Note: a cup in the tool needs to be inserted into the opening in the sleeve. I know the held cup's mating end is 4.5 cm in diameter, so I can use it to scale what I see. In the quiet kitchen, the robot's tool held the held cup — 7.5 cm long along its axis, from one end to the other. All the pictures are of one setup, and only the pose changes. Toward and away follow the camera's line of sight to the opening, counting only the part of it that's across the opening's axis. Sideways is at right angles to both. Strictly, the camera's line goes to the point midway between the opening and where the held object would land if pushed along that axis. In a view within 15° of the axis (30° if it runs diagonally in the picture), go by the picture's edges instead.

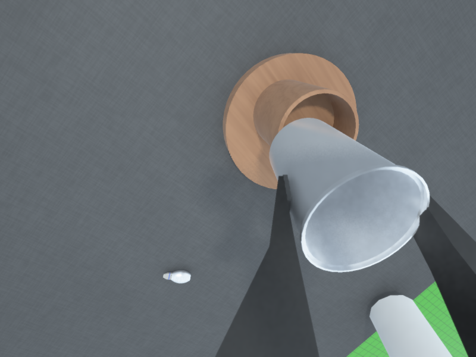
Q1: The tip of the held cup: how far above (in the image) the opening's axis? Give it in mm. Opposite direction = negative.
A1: -9
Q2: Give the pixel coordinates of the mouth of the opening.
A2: (319, 134)

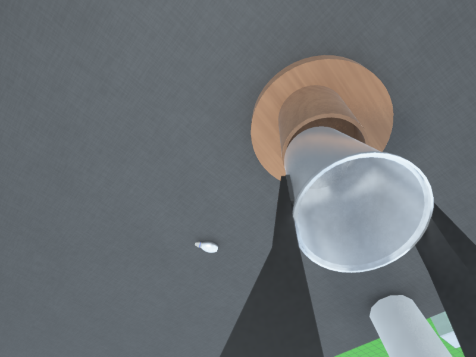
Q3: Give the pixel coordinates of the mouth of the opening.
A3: (325, 154)

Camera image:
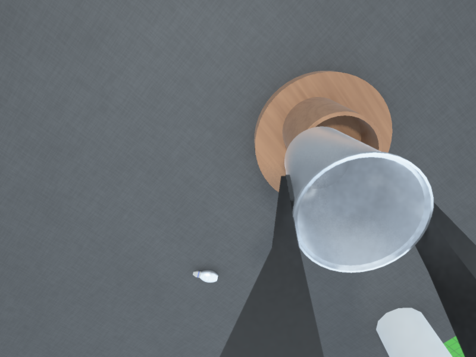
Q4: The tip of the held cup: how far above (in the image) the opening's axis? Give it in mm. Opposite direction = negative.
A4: -2
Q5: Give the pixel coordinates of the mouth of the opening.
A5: (339, 154)

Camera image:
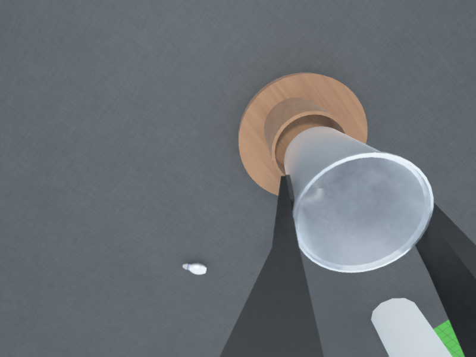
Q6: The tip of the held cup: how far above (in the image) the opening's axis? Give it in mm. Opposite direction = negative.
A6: 0
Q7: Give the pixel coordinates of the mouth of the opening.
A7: (310, 150)

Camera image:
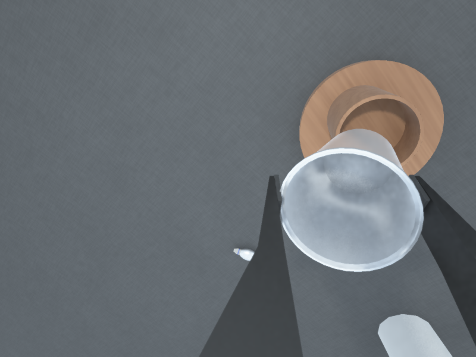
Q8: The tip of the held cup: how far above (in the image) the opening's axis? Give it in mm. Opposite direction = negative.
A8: -12
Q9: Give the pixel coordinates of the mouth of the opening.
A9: (378, 137)

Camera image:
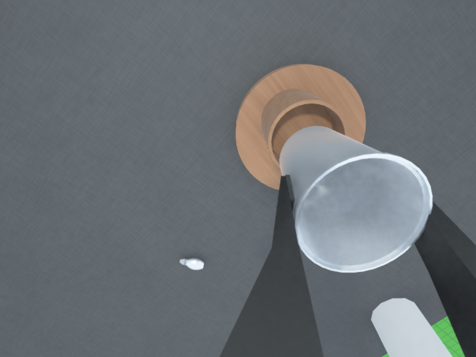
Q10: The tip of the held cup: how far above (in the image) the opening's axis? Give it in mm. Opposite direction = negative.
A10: -7
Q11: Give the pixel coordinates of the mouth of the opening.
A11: (308, 140)

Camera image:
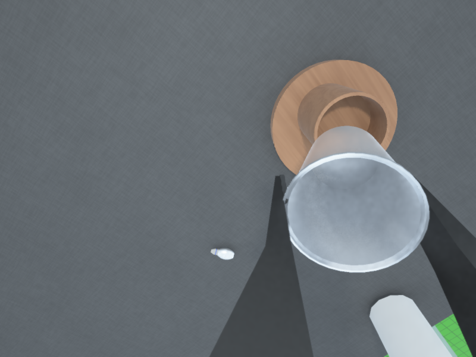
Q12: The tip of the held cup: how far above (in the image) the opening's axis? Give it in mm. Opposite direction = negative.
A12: -10
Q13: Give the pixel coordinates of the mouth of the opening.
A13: (351, 131)

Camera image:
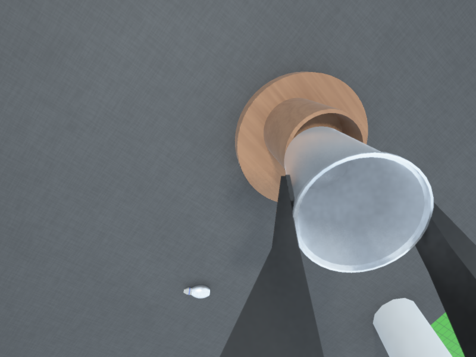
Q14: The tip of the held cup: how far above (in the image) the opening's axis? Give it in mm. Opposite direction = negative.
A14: -4
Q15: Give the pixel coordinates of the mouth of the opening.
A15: (326, 152)
